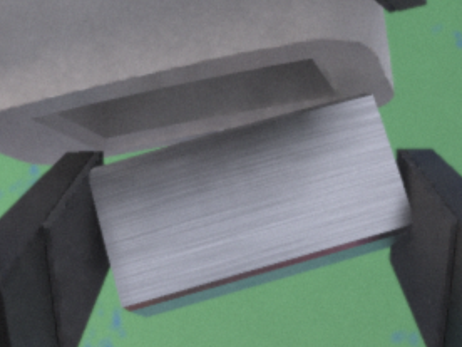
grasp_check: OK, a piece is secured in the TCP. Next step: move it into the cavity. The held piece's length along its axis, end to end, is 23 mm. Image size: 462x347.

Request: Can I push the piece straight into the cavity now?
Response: No. Tilt the piece's back end 12° to the left, pivoting on its leading end. Roll it 19° anticlockwise, as seen from its back end. Move the piece 6.0 mm to the left and 3.2 mm away from the viewer. Then slide it straight in.
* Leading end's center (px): (231, 144)
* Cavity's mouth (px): (193, 110)
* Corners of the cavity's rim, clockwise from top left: (46, 119), (308, 64), (339, 106), (106, 148)
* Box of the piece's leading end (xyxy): [92, 93, 365, 193]
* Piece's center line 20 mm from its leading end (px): (265, 261)
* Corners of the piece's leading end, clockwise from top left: (92, 168), (365, 93), (349, 127), (113, 193)
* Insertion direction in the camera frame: [-0.07, -0.99, 0.12]
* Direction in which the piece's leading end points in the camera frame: [-0.28, -0.96, 0.10]
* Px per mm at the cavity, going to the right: 5.9
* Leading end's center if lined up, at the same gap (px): (195, 152)
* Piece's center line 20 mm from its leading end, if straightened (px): (239, 266)
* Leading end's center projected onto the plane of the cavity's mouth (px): (228, 102)
